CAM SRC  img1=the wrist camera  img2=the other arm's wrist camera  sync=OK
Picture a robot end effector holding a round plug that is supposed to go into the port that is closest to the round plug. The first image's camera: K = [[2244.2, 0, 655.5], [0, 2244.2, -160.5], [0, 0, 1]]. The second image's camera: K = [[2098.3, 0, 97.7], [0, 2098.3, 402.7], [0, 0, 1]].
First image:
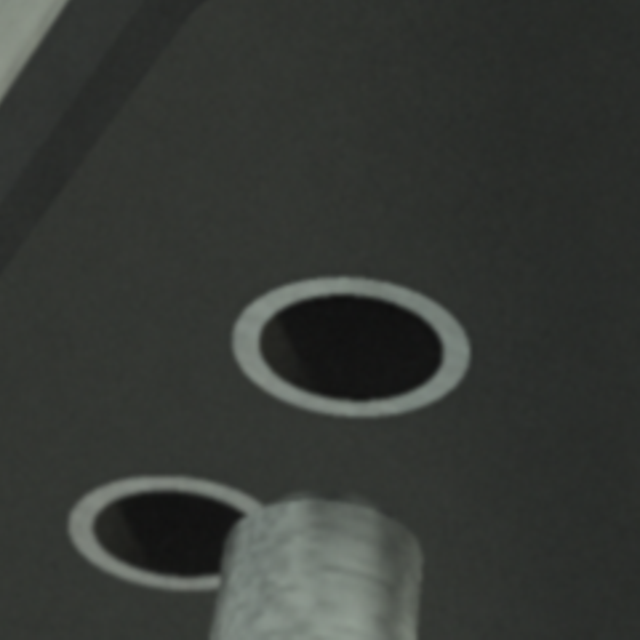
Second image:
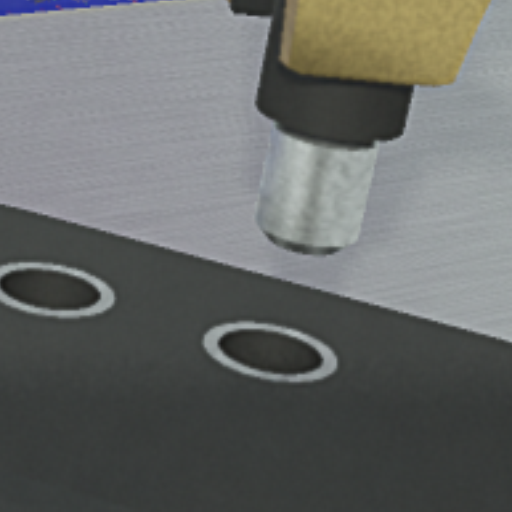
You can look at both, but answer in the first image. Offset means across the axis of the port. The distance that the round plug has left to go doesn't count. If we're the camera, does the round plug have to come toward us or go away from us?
away from us
